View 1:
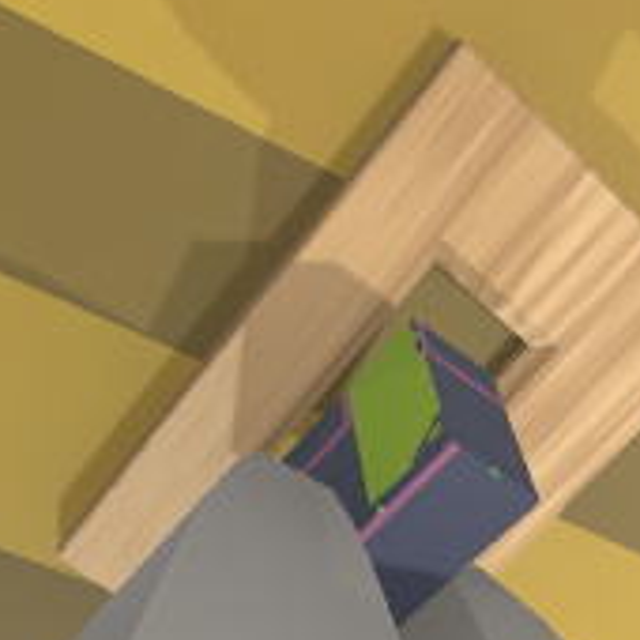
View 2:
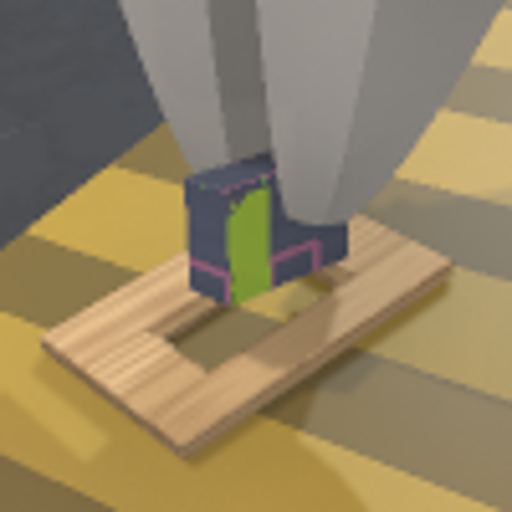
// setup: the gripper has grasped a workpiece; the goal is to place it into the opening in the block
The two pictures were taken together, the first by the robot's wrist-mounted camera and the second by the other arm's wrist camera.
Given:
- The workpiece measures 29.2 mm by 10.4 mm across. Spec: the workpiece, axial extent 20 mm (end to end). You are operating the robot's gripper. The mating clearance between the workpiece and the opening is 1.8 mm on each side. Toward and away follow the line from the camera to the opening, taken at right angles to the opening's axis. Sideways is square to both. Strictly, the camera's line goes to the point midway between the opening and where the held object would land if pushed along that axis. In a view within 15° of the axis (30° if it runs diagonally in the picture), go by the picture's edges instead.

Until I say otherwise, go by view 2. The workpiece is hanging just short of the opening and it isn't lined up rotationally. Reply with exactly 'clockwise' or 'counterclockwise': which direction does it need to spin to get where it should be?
clockwise

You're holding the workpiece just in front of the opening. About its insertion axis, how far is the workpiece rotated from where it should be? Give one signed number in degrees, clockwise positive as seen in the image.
-3°

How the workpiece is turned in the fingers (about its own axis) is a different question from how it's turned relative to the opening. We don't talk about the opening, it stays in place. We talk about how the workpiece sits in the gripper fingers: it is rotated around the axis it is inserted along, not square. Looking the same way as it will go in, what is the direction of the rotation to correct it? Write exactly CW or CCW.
CCW

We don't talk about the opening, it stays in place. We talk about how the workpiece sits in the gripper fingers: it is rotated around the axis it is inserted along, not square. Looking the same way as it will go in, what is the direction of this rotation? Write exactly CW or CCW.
CW

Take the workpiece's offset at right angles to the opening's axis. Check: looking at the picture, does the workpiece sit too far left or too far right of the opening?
Too far right

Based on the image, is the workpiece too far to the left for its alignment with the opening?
No

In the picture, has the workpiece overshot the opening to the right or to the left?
It has overshot to the right.

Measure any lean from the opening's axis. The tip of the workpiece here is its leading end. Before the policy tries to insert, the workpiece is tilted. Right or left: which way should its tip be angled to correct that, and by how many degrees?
Right, 5 degrees

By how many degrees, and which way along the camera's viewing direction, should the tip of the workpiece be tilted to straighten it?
13° away from the camera

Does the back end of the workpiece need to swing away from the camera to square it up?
No

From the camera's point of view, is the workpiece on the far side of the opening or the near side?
The near side

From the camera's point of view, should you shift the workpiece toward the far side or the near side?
The far side

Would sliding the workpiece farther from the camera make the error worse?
No
